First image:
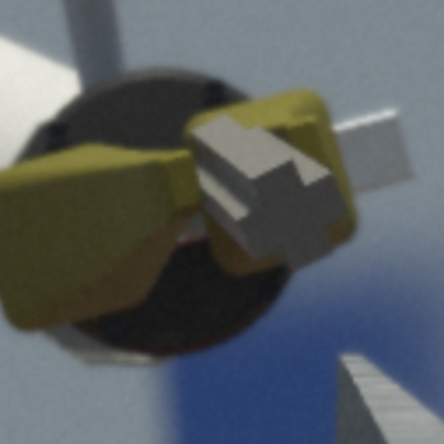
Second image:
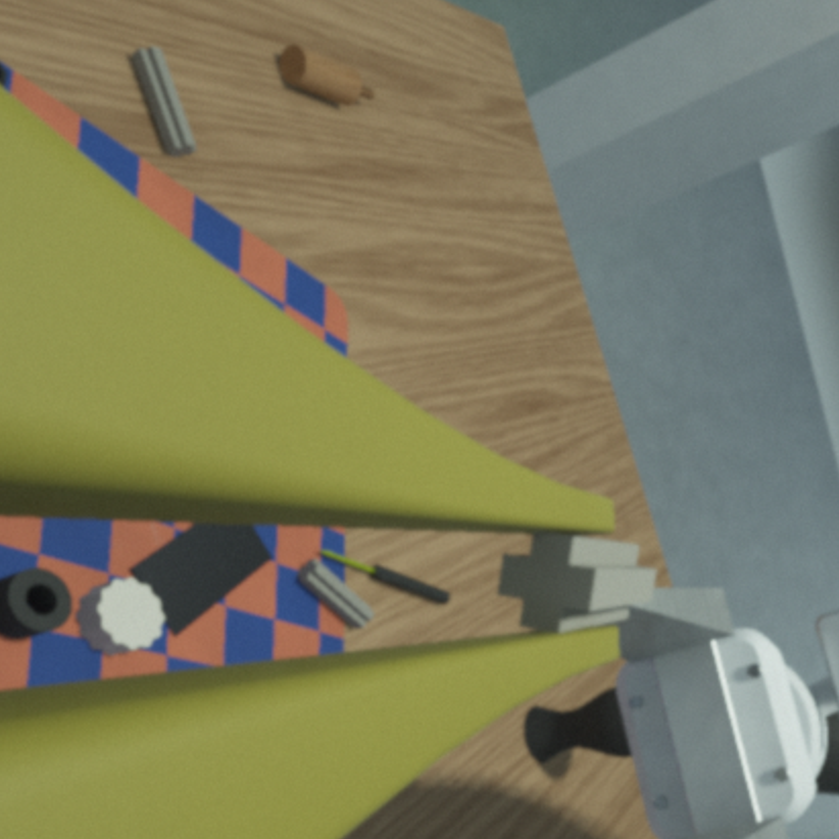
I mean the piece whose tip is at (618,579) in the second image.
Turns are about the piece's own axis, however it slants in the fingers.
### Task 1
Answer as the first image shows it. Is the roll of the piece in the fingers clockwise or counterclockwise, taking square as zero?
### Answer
Counterclockwise

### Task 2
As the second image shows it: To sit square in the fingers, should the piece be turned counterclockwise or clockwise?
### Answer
Counterclockwise

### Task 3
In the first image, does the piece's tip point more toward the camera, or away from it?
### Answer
Toward

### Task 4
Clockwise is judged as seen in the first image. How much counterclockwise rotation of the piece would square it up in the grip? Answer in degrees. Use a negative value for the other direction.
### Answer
-11
